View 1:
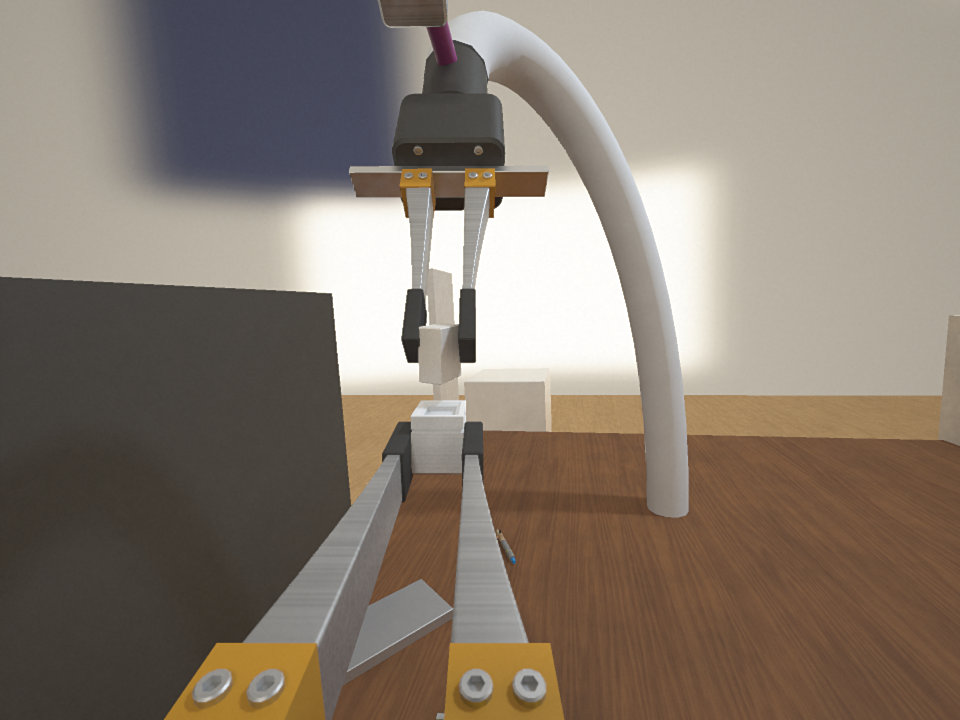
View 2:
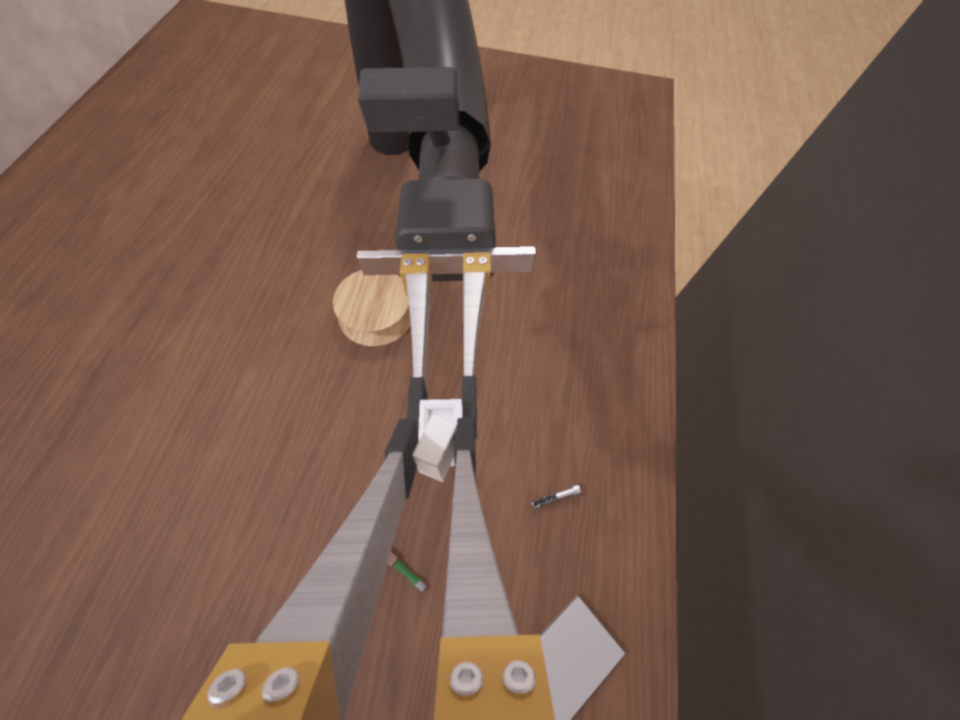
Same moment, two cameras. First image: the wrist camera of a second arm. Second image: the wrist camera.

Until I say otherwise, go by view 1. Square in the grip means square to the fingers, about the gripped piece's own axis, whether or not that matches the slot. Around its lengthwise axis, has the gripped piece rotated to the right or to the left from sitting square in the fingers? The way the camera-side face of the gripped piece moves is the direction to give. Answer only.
left
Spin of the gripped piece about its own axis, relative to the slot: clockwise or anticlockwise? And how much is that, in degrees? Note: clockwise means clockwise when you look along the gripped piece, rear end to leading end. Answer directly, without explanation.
24° clockwise
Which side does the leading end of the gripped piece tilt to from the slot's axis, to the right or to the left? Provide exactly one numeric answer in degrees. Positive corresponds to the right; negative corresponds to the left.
0
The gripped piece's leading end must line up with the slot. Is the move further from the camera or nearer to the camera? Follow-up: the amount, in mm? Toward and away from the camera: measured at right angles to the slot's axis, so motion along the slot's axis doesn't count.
16.3 mm nearer
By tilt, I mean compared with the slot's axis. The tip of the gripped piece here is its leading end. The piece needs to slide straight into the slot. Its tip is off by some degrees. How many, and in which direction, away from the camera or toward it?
4 degrees, away from the camera.
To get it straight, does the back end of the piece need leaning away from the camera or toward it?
Away from the camera
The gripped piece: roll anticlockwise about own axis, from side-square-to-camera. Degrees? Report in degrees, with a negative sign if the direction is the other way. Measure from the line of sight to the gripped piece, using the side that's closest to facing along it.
-29
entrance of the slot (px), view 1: (440, 407)
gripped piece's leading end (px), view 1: (440, 379)
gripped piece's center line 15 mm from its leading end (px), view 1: (440, 346)
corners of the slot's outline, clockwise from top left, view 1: (428, 402), (456, 402), (454, 413), (421, 413)
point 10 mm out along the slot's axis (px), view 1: (440, 384)
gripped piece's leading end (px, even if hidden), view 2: (440, 457)
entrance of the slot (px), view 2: (440, 427)
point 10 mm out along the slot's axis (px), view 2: (438, 421)
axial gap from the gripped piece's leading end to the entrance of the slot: 9.3 mm
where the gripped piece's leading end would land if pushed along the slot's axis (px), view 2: (442, 461)
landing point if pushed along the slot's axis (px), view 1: (441, 399)
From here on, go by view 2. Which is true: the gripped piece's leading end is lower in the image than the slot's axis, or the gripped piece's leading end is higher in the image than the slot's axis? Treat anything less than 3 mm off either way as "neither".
lower
